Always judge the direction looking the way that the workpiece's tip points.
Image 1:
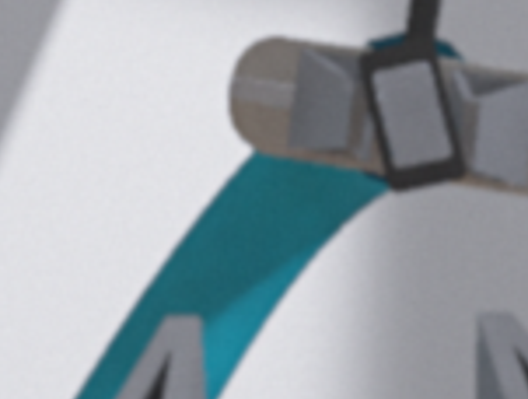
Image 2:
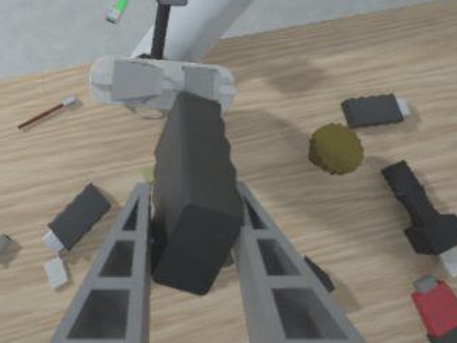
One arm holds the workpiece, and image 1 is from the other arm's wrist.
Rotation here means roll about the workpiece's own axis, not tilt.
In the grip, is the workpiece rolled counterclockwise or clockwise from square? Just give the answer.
Clockwise
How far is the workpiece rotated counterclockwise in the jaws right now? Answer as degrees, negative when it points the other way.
-21
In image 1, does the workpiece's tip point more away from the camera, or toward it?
Toward
